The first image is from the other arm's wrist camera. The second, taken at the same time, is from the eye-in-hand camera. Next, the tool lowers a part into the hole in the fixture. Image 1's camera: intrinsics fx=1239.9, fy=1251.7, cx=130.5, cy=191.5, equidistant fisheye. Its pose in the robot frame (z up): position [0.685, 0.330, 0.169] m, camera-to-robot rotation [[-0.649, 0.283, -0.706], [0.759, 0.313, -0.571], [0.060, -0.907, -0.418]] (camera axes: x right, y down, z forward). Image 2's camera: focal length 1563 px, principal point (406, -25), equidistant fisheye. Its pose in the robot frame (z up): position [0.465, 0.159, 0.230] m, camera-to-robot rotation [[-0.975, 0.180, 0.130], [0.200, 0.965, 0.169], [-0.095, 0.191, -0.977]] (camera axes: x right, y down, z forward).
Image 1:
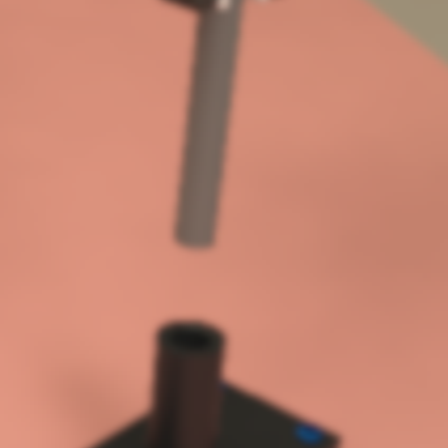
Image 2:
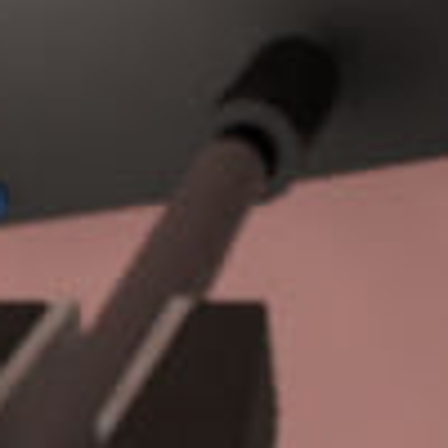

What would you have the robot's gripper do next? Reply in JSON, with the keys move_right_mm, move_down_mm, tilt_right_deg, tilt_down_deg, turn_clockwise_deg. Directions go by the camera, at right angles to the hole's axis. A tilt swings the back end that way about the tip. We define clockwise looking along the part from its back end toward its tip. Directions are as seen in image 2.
{"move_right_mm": -1.9, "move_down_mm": 3.8, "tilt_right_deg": -1, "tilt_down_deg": -1, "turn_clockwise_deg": 0}
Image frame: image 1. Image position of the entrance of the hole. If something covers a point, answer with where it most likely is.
(191, 337)
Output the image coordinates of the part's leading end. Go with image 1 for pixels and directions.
(193, 239)
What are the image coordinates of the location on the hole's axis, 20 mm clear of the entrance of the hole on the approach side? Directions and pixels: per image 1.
(199, 246)
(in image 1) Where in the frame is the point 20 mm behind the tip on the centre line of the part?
(205, 142)
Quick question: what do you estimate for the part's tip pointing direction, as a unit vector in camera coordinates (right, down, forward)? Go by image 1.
[-0.08, 0.91, 0.41]
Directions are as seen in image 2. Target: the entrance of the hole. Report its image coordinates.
(246, 154)
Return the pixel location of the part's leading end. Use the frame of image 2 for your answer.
(229, 173)
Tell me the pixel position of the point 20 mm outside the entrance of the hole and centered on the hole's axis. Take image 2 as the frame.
(213, 206)
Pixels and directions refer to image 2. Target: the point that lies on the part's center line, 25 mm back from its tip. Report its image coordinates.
(184, 253)
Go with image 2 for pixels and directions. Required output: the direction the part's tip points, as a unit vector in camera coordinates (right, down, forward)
[0.08, -0.20, 0.98]
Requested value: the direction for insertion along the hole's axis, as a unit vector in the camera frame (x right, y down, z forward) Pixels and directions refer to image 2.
[0.10, -0.19, 0.98]
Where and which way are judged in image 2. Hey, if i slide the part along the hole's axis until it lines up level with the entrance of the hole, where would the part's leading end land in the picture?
(260, 126)
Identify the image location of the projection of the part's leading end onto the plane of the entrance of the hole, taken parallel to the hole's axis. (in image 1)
(185, 326)
